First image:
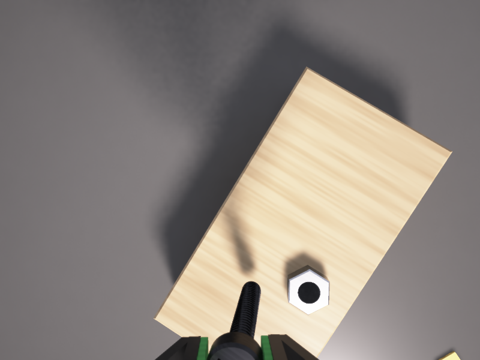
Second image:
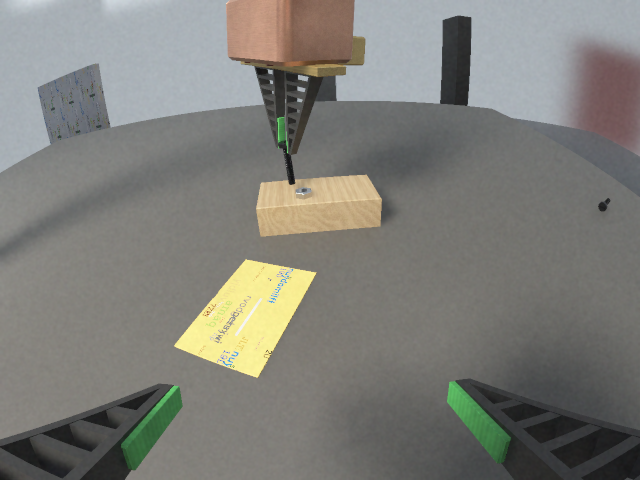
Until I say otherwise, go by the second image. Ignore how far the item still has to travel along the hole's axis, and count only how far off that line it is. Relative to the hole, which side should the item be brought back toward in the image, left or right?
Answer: Right

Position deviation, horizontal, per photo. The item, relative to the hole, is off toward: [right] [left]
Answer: Left

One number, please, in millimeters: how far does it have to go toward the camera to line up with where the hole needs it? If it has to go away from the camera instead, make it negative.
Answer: +15.3 mm

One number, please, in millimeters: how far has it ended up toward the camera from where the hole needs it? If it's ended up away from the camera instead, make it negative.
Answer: -15.3 mm

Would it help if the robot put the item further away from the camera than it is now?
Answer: No

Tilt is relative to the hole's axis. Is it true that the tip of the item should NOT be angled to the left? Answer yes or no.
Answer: no
